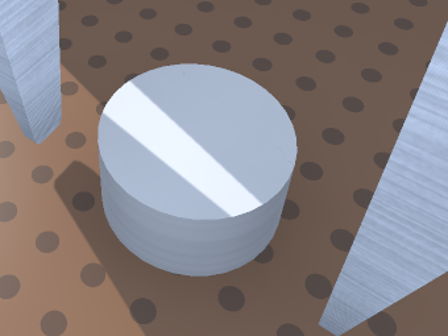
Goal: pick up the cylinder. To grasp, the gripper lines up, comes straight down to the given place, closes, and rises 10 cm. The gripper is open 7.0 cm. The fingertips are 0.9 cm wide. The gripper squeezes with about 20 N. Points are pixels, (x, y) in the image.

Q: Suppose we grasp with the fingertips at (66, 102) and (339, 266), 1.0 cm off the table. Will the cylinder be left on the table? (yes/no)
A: no
